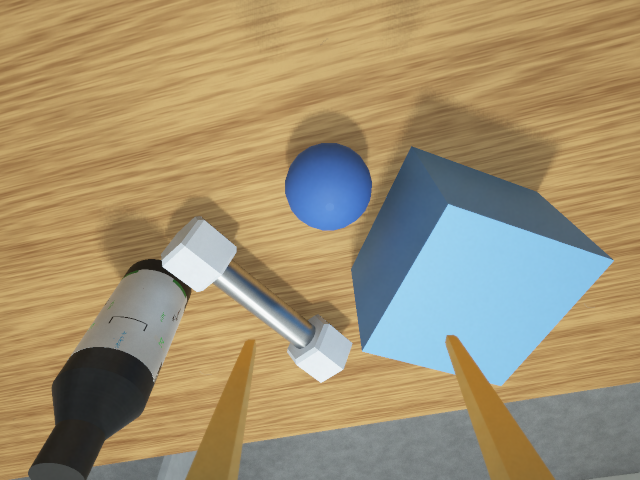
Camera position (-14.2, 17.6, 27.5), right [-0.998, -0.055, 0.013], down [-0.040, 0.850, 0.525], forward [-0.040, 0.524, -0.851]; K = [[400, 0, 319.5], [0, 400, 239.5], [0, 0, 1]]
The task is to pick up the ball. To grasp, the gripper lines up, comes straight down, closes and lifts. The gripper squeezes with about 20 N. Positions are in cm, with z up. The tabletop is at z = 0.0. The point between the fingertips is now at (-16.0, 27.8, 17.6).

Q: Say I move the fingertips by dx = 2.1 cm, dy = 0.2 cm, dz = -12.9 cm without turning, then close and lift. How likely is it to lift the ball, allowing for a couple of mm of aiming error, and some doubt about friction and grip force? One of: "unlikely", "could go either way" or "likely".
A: unlikely

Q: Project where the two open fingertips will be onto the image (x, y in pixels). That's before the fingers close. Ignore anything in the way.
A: (247, 189) and (353, 187)

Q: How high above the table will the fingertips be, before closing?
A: 4.6 cm

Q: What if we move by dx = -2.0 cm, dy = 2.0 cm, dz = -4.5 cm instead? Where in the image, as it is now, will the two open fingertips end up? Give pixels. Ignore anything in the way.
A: (311, 302) and (450, 299)

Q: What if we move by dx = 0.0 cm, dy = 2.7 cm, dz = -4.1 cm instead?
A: (268, 320) and (408, 316)

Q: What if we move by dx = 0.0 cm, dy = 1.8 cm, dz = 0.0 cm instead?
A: (257, 378) and (434, 374)

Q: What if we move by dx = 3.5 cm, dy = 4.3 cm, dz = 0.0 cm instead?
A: (171, 416) and (336, 412)

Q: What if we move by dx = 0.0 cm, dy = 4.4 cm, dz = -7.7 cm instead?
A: (274, 297) and (390, 295)

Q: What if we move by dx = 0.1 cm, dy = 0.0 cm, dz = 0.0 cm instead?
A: (251, 342) and (441, 338)

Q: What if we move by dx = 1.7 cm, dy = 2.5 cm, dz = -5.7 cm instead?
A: (236, 293) and (368, 290)
